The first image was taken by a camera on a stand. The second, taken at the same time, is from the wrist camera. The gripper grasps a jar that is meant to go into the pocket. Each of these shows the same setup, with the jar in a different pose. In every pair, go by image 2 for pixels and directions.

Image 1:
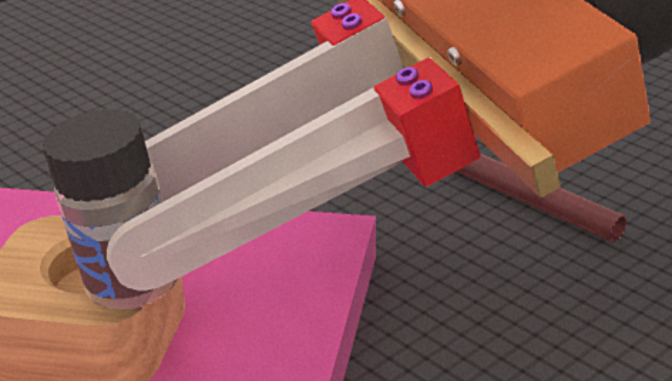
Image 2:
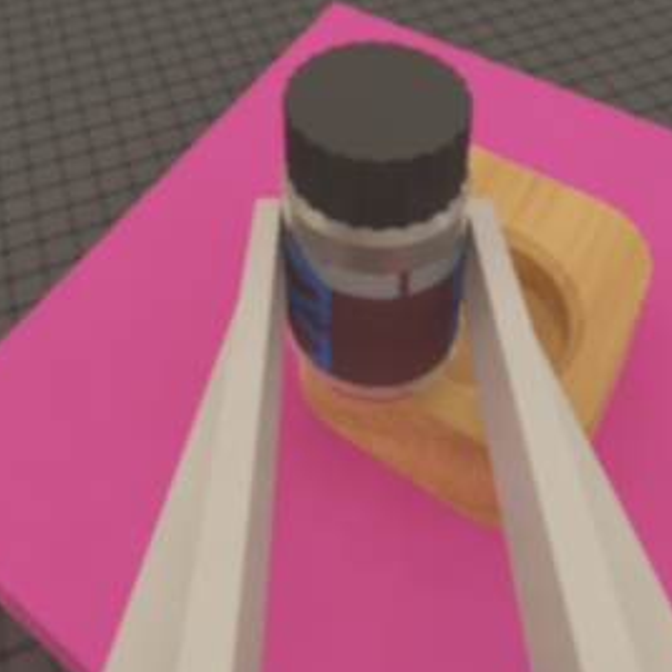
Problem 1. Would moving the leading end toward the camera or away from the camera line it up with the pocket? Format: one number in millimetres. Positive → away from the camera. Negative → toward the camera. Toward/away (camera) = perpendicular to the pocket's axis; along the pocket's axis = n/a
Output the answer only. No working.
10.4
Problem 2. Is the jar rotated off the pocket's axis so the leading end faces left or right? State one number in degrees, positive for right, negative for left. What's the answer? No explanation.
1
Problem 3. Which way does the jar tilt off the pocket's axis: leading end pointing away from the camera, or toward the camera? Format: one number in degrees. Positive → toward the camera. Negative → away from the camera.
6
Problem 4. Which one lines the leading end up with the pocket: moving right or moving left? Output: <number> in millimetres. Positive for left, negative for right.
-17.5

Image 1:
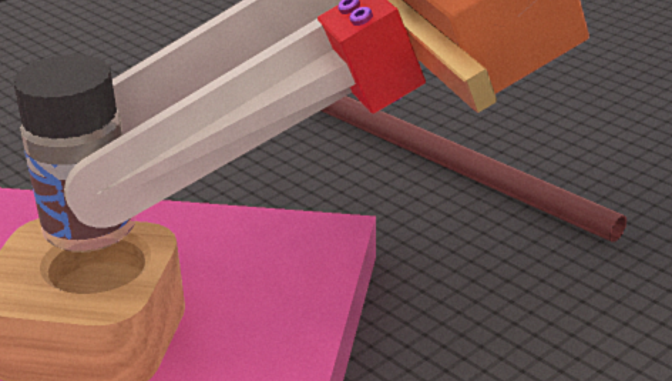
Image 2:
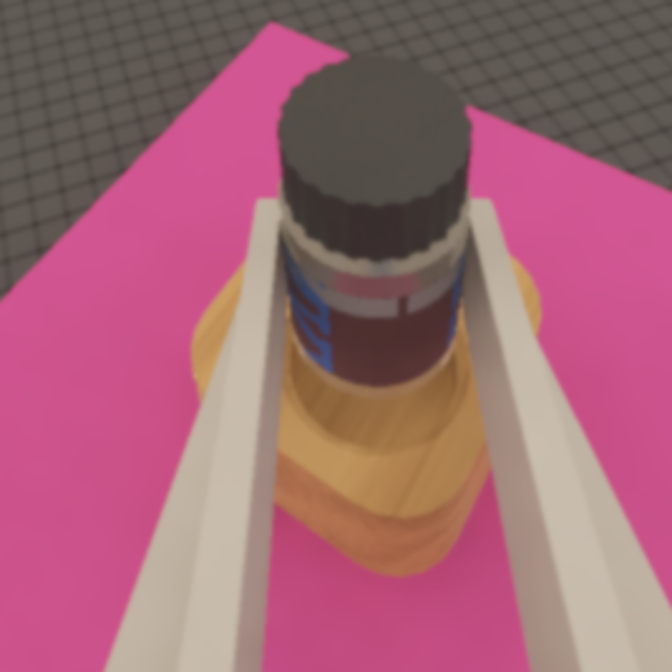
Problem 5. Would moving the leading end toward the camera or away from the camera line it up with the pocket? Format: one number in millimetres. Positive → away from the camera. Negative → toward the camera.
0.0
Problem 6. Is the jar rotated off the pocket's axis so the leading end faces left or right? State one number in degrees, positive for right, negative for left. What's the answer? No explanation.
0
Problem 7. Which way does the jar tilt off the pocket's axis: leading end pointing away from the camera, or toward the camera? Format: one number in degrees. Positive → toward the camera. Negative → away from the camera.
0
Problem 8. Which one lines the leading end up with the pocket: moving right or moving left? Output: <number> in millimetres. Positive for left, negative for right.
0.0
